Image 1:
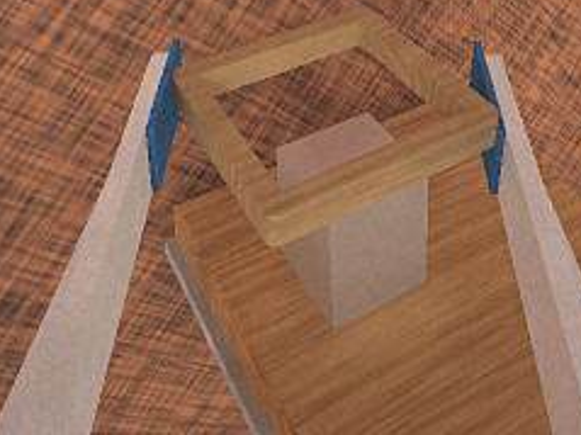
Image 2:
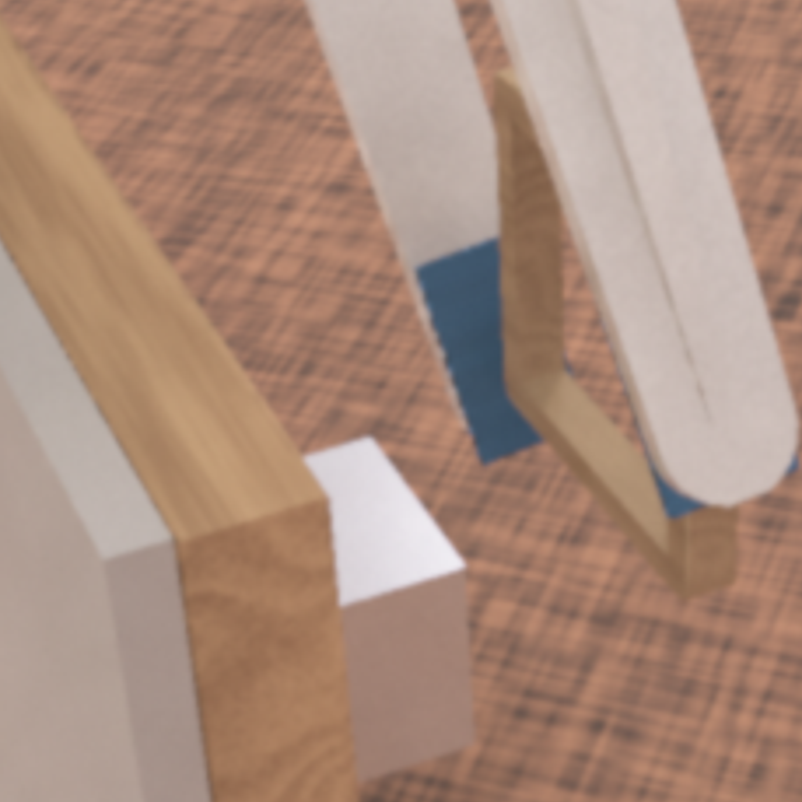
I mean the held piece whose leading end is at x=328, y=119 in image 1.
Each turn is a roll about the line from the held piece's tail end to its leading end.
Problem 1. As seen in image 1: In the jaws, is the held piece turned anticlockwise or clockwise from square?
anticlockwise
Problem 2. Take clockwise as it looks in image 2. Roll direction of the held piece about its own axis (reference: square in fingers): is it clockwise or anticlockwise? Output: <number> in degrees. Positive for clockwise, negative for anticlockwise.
30
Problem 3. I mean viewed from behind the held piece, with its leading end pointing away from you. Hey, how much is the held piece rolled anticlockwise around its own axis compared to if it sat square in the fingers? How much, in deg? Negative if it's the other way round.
30
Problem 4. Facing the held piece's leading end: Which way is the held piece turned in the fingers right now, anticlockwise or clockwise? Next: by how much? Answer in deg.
clockwise, 30 degrees
